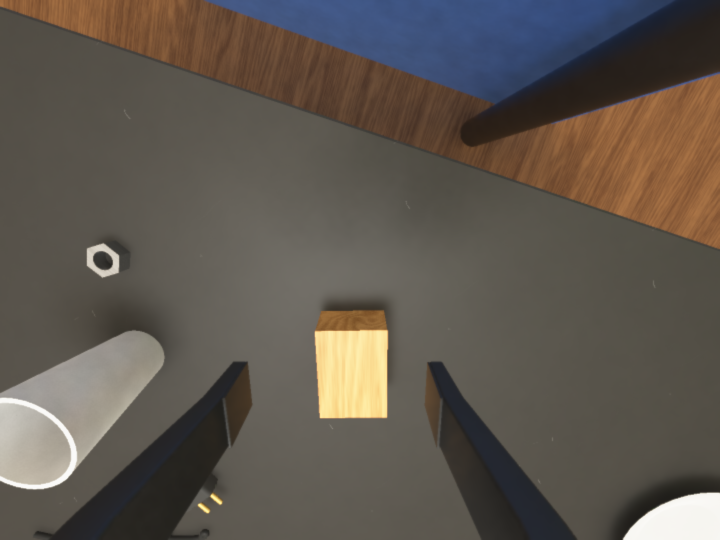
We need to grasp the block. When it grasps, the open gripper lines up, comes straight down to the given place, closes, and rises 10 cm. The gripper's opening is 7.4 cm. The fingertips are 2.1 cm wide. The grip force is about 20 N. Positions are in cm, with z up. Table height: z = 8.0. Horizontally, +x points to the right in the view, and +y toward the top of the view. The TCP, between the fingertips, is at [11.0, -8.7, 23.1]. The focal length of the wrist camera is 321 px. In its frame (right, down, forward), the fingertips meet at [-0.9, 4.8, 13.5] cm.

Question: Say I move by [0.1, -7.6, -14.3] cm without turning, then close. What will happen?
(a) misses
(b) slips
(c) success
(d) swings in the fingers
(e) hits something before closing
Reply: c

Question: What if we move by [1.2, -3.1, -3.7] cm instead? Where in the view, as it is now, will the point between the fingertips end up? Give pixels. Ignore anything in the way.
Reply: [364, 392]

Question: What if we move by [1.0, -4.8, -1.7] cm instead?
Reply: [361, 444]
